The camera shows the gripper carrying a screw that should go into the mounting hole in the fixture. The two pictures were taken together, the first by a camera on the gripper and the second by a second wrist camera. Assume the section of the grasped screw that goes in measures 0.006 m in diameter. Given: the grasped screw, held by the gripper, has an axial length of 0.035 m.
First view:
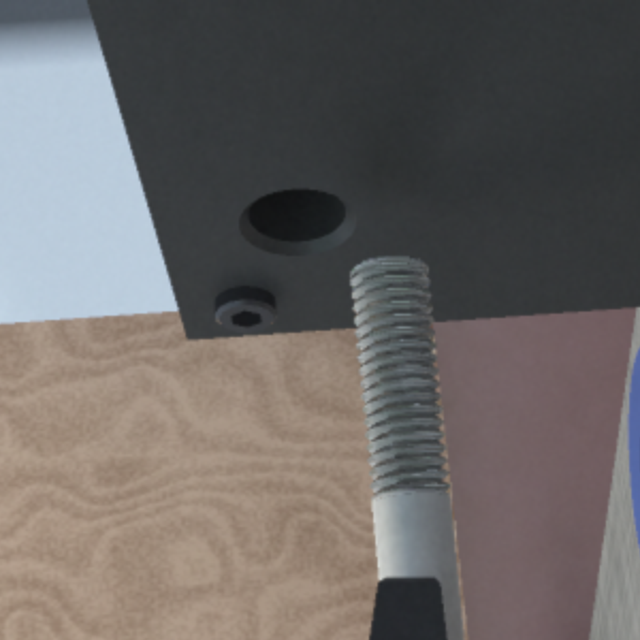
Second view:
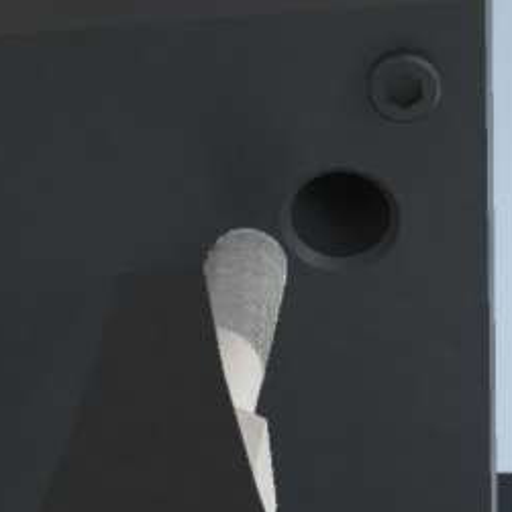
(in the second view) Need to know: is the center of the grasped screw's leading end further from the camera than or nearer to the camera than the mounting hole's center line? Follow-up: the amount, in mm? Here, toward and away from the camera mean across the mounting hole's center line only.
1.7 mm further
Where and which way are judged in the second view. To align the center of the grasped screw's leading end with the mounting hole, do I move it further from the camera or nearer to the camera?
nearer
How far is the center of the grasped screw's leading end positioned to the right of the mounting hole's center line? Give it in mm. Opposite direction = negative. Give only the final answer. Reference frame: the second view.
-6.3
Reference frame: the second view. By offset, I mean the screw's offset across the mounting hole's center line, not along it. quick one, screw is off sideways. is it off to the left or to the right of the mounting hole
to the left
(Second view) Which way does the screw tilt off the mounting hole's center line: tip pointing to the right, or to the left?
right
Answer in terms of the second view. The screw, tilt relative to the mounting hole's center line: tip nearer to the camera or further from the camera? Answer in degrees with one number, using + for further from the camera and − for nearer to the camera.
+10.7
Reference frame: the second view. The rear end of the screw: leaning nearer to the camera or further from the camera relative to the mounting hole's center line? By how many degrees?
10.7° nearer
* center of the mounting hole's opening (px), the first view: x=298, y=223
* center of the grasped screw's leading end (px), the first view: x=389, y=269
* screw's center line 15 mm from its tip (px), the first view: x=408, y=468
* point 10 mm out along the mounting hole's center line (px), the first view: x=307, y=344
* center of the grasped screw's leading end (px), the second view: x=247, y=265
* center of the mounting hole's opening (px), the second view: x=339, y=220
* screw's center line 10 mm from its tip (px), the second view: x=229, y=322
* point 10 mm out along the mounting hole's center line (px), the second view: x=333, y=297
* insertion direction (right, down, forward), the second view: [0.11, -0.62, 0.77]
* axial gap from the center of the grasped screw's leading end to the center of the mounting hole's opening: 4.6 mm
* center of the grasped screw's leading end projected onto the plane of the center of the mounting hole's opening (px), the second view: x=252, y=231
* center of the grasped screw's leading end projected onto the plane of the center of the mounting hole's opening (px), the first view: x=383, y=213
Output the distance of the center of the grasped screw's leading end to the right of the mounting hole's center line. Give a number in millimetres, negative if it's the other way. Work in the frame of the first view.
+6.5
